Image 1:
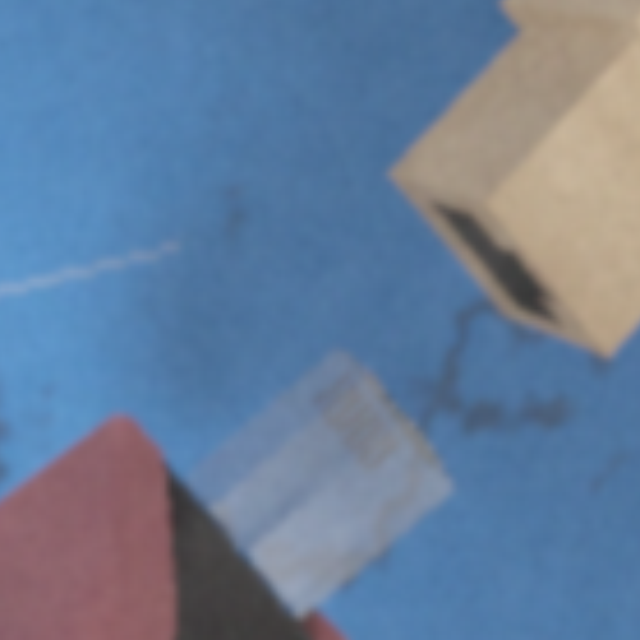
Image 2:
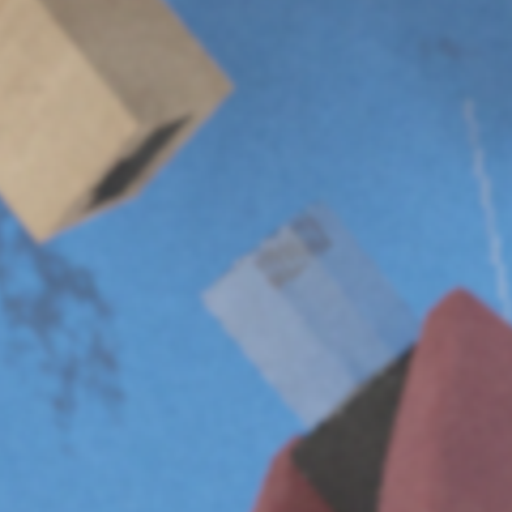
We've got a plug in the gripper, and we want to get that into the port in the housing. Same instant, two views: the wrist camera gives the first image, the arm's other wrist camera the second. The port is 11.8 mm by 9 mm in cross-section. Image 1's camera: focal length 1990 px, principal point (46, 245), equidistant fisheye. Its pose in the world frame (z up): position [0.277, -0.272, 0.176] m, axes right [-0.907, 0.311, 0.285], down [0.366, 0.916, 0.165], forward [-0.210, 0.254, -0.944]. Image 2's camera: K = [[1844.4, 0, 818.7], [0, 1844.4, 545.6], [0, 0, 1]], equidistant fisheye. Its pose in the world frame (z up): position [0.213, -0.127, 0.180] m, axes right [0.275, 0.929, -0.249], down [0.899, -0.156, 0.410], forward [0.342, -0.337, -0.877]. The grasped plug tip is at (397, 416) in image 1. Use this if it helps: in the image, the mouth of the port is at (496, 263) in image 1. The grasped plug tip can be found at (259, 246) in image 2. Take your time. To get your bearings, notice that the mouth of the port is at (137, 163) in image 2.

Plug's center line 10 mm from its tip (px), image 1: (292, 505)
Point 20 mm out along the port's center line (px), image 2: (282, 340)
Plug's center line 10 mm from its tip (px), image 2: (333, 336)
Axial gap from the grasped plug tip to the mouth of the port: 12.6 mm
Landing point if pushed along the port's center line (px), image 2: (168, 134)
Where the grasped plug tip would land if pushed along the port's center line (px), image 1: (513, 292)

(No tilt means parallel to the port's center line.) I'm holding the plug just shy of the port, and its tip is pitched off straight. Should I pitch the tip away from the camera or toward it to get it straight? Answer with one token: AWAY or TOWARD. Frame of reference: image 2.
AWAY

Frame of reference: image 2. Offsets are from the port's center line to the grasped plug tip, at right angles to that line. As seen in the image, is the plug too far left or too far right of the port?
Too far right

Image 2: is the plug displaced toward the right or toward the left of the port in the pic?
toward the right

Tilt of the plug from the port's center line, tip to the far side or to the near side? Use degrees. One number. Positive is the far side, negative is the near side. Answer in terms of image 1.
-3

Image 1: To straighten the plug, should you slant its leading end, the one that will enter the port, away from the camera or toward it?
away

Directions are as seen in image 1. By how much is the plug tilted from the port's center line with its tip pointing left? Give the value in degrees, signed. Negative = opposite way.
-6

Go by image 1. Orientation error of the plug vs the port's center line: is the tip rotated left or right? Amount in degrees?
6° right
